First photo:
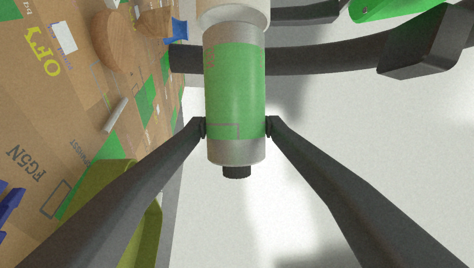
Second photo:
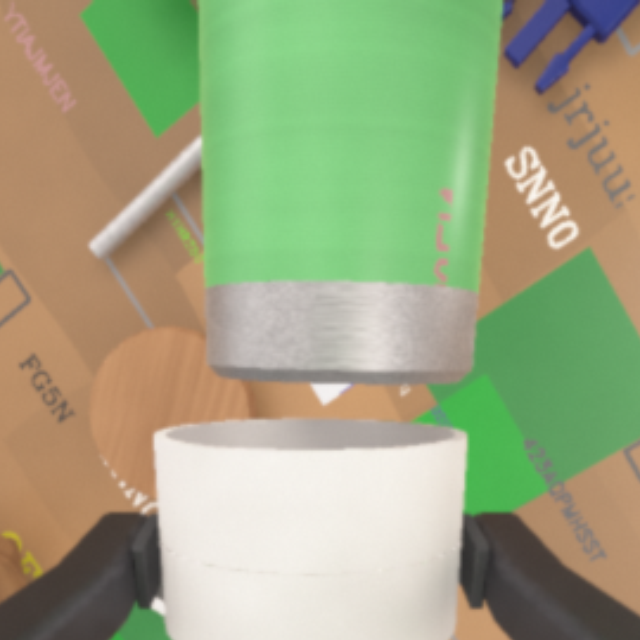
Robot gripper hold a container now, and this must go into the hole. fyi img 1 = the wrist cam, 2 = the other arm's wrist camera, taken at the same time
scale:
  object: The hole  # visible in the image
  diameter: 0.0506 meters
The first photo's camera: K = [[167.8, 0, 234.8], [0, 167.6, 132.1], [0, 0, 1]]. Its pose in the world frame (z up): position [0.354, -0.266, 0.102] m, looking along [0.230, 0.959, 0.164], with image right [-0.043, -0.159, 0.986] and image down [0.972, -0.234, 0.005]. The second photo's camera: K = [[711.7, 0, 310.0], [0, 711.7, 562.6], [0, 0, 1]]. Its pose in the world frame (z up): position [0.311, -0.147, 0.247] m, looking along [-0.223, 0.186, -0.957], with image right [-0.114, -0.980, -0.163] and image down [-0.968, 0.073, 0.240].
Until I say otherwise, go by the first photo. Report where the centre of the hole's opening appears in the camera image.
(233, 26)
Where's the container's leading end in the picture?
(233, 36)
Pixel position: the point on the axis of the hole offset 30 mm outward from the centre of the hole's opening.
(234, 67)
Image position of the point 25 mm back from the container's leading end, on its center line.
(234, 71)
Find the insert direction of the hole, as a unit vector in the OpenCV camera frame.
[-0.01, -0.99, -0.12]
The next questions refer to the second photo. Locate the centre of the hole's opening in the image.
(310, 431)
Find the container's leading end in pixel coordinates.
(338, 378)
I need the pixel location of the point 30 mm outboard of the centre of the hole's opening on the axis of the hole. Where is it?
(310, 247)
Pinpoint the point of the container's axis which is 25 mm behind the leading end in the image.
(343, 219)
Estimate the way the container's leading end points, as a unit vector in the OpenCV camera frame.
[-0.02, 0.96, 0.29]
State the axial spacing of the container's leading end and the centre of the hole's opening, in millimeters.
9.2
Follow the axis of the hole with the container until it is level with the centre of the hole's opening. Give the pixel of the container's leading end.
(337, 431)
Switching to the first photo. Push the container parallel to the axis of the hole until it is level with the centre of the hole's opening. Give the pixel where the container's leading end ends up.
(233, 22)
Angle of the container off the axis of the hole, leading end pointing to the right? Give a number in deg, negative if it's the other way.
-1
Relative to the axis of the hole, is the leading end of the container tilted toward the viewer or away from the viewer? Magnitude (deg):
1° away
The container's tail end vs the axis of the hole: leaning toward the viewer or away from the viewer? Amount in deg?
1° toward
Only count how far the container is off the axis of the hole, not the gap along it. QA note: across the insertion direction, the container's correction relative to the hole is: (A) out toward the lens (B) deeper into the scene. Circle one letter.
B
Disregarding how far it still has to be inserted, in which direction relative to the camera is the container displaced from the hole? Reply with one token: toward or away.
toward
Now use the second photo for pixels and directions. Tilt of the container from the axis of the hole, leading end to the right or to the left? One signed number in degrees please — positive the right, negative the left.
-1
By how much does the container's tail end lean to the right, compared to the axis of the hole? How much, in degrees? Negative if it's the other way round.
1
